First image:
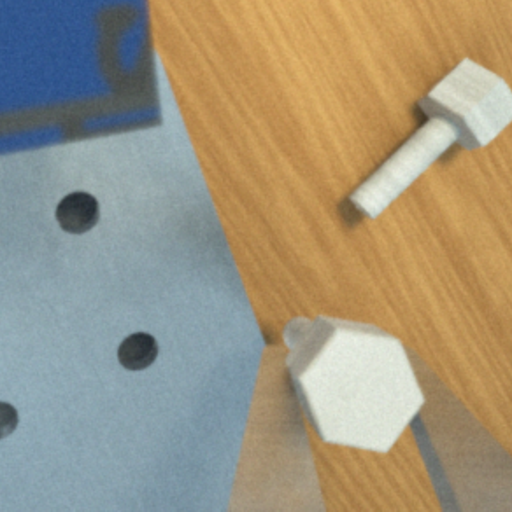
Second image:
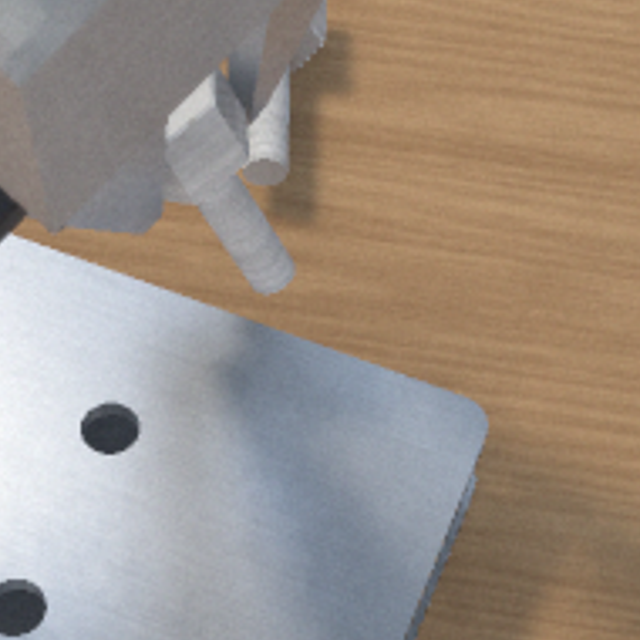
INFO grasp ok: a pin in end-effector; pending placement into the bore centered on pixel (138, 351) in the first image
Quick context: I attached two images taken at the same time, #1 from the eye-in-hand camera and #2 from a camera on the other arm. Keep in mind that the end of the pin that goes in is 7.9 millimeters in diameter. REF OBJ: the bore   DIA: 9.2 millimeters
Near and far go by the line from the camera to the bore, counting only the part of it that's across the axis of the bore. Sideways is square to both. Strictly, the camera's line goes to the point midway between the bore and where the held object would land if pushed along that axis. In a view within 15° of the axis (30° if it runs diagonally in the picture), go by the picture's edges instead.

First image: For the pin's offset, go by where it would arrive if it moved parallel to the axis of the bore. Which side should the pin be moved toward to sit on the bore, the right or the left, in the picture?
left
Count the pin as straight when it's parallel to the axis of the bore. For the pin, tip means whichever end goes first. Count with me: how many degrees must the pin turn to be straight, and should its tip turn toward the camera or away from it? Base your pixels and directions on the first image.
24 degrees, toward the camera.
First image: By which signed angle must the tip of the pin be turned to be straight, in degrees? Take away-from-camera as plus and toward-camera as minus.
-24°
